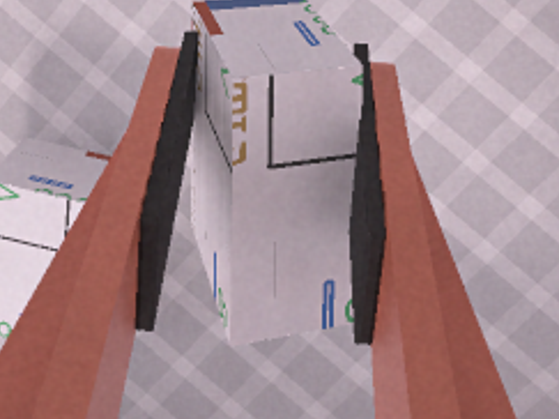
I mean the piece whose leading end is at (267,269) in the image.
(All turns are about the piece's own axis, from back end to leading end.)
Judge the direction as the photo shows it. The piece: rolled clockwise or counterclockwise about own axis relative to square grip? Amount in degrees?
16 degrees counterclockwise
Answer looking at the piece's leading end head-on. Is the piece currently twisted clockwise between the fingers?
Yes
